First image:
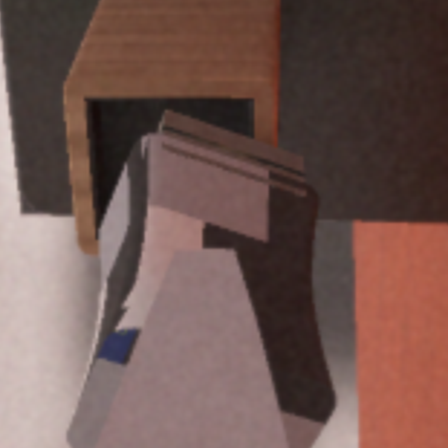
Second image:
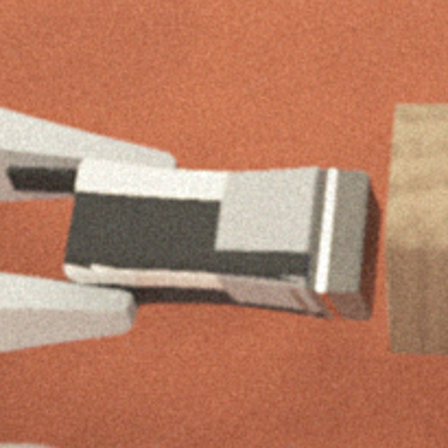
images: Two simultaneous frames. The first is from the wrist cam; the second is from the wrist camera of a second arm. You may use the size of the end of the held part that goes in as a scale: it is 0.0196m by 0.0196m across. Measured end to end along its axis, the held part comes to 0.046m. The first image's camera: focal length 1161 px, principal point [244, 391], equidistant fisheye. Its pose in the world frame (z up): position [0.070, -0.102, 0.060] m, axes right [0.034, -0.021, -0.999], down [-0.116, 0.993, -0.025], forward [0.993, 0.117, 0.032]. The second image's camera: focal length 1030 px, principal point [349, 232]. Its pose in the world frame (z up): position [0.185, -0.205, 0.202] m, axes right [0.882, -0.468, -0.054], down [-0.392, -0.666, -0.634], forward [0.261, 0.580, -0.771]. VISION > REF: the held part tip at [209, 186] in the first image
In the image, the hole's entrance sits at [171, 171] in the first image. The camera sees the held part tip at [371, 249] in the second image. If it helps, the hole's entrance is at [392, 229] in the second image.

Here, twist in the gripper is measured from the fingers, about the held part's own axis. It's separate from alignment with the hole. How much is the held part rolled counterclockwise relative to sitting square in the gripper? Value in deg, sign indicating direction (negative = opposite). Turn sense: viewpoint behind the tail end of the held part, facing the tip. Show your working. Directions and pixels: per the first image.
Across its tip, its midline runs from [145, 166] to [271, 207]
Square in the fingers, that would run from [141, 187] to [276, 186]
So it's rolled about 22° clockwise
Answer: -22

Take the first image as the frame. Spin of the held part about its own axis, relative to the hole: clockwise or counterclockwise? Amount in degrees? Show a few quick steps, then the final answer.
Across its tip, its midline runs from [145, 166] to [271, 207]
Matched to the hole, that would run from [141, 187] to [276, 186]
So it's rolled about 22° clockwise
Answer: clockwise, 22°
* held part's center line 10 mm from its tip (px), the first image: [207, 227]
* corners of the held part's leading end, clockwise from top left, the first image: [168, 110], [298, 154], [246, 257], [123, 218]
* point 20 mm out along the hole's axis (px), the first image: [156, 247]
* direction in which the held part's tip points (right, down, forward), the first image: [0.00, -0.68, 0.74]
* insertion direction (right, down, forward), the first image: [0.04, -0.64, 0.77]
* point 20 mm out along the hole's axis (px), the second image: [267, 225]
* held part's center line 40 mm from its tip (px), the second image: [136, 237]
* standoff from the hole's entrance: 3.6 mm
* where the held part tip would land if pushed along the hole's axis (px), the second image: [393, 249]
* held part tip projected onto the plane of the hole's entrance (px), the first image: [210, 174]
